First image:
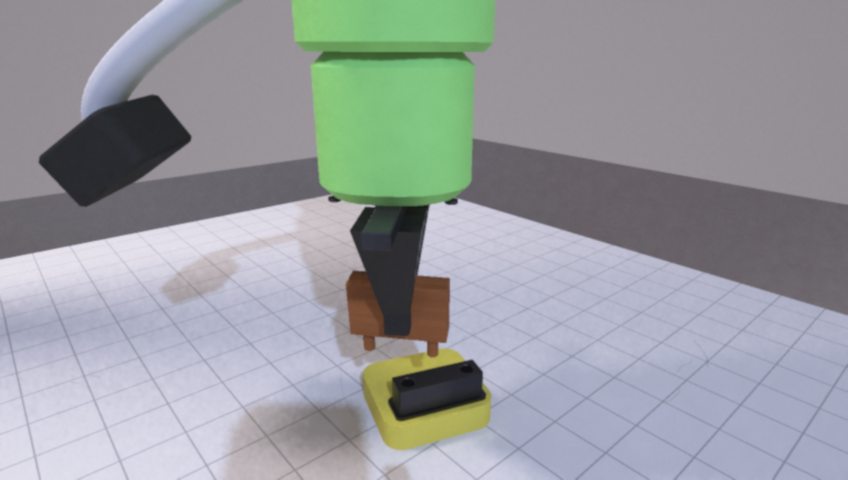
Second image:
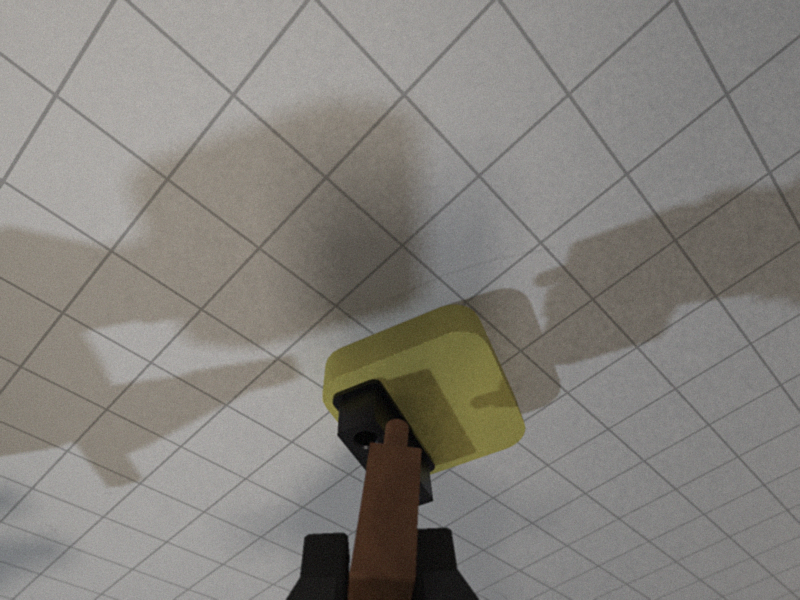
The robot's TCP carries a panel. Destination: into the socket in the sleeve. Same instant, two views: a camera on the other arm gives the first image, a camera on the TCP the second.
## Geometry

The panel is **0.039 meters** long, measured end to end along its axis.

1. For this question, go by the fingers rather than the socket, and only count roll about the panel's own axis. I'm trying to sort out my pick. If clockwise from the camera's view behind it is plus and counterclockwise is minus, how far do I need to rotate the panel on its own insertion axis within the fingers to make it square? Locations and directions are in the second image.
-4.6°
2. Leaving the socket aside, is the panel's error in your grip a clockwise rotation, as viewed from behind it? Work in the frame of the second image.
Yes
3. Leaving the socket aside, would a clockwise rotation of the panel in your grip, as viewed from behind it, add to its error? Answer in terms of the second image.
Yes
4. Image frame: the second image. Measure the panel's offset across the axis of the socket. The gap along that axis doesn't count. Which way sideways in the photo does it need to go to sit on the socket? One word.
left
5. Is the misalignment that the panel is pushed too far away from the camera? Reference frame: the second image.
No
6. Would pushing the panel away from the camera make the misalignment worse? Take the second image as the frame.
No
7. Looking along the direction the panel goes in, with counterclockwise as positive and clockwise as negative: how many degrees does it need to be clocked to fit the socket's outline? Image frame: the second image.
30.1°
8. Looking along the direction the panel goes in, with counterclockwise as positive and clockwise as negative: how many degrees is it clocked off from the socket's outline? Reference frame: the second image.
-30.1°
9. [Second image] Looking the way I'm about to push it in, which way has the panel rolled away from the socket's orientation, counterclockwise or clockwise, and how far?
Clockwise, 30.1°.
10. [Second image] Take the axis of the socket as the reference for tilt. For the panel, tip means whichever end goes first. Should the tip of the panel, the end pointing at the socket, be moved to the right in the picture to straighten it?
No
